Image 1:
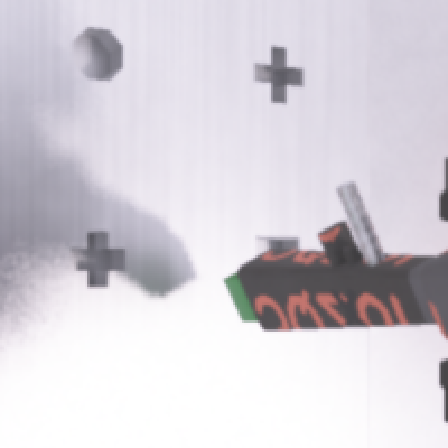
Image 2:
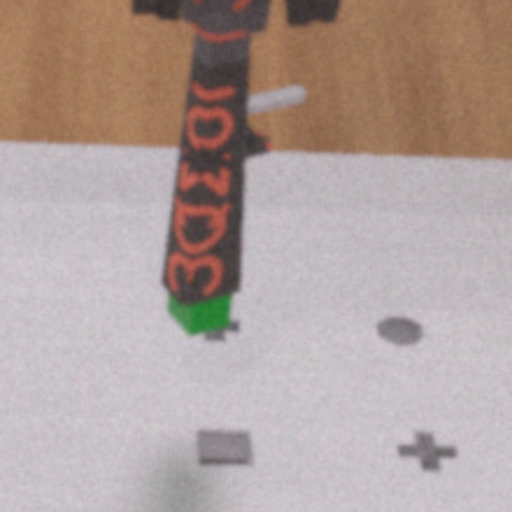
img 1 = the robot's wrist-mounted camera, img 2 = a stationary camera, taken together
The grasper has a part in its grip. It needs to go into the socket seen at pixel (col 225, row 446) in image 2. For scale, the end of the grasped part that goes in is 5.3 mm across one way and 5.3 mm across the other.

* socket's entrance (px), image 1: (278, 262)
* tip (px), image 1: (249, 290)
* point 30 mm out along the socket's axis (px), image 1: (423, 257)
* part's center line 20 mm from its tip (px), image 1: (347, 290)
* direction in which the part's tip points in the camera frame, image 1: [-0.56, 0.00, 0.83]
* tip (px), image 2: (197, 319)
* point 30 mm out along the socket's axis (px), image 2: (247, 222)
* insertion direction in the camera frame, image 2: [-0.07, 0.84, 0.53]
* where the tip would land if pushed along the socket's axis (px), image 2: (191, 393)
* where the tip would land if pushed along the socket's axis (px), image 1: (207, 289)
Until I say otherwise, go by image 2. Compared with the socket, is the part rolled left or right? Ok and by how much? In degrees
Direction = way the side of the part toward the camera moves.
27 degrees right
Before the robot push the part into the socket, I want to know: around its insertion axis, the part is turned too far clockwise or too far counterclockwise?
Too far counterclockwise
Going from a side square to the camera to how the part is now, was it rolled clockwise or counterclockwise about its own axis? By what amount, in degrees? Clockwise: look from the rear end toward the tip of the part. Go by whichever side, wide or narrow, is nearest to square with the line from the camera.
33 degrees counterclockwise
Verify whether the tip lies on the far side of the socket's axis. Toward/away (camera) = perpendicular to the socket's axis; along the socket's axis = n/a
yes
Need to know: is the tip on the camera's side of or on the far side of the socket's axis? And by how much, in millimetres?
9.0 mm to the far side
